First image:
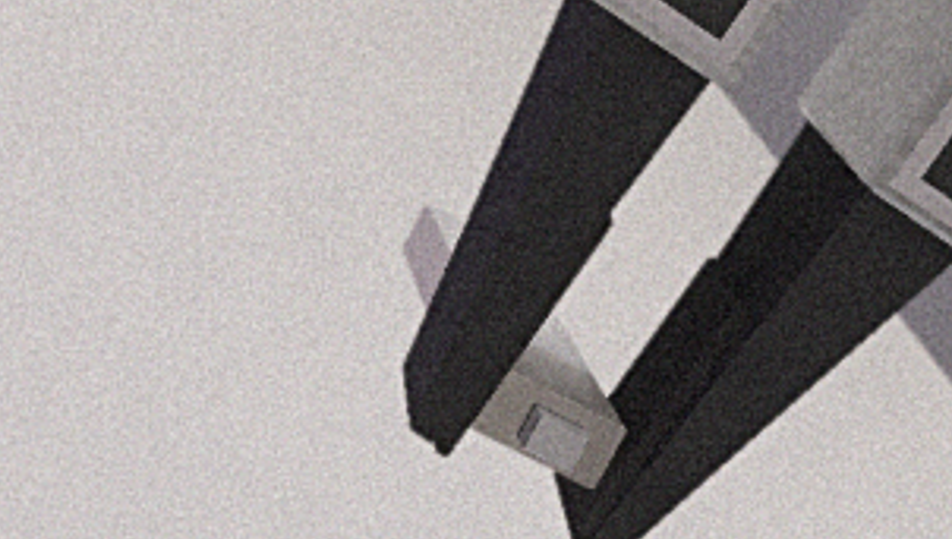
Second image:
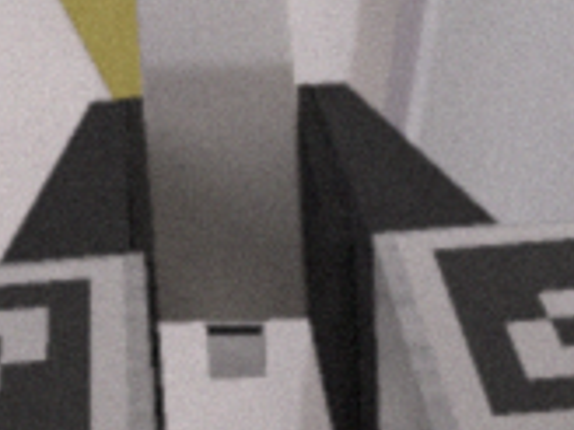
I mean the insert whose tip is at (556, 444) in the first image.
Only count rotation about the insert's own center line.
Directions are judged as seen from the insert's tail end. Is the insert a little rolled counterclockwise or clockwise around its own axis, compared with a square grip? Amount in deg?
7° clockwise

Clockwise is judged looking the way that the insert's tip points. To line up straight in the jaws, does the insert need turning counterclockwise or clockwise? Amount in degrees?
7° counterclockwise
